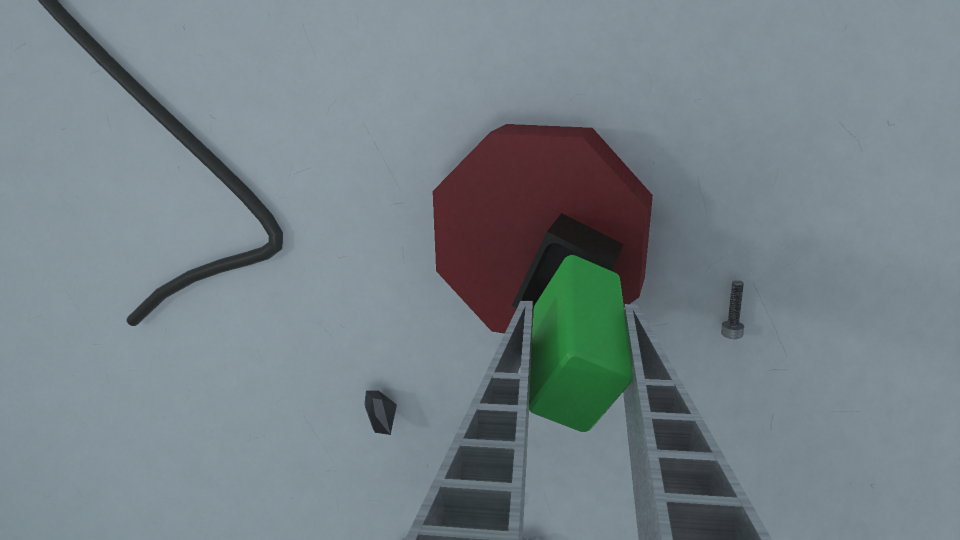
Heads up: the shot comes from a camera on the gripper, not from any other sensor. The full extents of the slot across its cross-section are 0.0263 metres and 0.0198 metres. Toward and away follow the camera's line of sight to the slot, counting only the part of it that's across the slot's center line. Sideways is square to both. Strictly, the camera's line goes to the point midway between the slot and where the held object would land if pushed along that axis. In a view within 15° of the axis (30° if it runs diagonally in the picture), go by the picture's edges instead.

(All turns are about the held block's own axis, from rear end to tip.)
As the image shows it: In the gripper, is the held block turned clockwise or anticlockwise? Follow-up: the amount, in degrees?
26° clockwise
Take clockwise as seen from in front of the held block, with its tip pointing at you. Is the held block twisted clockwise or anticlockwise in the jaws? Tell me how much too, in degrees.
26° anticlockwise
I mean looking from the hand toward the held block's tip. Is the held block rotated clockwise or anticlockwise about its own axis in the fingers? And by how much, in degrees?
26° clockwise
